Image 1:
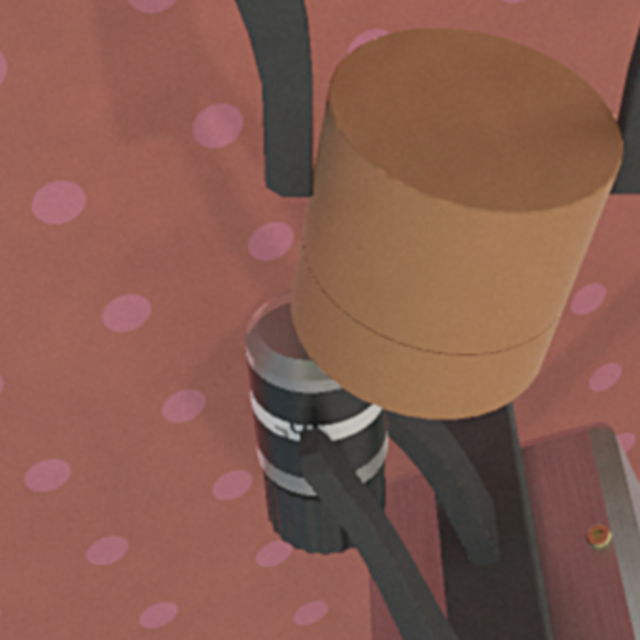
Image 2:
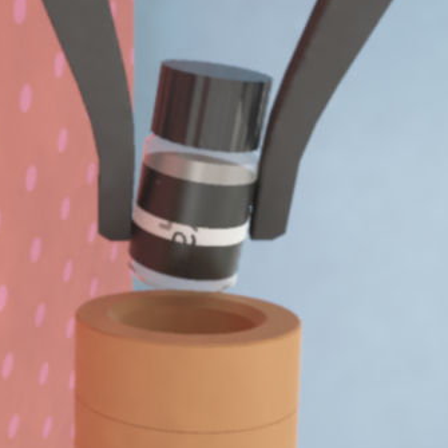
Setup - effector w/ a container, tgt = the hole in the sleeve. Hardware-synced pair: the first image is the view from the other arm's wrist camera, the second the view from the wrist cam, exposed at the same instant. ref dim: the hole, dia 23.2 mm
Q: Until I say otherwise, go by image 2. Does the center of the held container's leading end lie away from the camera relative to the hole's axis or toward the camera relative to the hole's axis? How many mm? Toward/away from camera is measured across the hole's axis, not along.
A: Away, 15 mm
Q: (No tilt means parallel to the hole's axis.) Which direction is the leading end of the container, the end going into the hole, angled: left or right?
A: left
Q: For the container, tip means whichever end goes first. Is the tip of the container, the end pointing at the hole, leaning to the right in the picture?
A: No
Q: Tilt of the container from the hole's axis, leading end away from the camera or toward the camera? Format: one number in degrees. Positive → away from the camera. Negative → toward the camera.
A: 10.0
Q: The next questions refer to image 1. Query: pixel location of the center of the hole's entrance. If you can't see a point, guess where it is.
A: [418, 315]
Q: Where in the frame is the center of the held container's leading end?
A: [313, 321]
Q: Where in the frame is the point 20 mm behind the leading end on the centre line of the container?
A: [320, 421]
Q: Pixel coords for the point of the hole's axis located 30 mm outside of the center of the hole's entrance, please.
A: [382, 442]
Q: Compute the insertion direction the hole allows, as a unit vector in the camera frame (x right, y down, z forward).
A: [0.15, -0.78, -0.61]
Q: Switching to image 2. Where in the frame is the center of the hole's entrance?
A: [186, 313]
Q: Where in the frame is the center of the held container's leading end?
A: [179, 278]
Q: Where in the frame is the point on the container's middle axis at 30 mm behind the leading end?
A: [207, 120]
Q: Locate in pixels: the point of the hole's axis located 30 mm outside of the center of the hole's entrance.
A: [190, 133]
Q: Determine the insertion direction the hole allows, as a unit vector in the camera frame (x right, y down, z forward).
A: [-0.01, 0.99, 0.12]
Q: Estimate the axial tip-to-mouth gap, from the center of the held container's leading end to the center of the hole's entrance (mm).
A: 3 mm
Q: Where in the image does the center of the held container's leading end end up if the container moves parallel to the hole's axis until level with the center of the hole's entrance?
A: [178, 293]
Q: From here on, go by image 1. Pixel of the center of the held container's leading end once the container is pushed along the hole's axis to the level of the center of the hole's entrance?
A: [316, 308]
